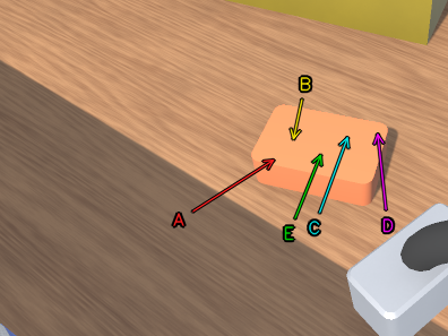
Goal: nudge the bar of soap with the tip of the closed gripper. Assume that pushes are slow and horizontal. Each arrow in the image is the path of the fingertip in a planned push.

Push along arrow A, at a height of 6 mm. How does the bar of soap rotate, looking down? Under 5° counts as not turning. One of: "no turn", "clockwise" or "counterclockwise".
clockwise
